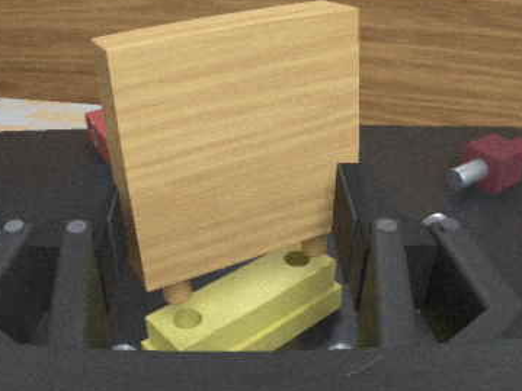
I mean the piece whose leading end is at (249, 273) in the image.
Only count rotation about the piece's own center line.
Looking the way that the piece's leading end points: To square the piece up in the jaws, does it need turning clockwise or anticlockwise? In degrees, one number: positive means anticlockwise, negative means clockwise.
-25.2
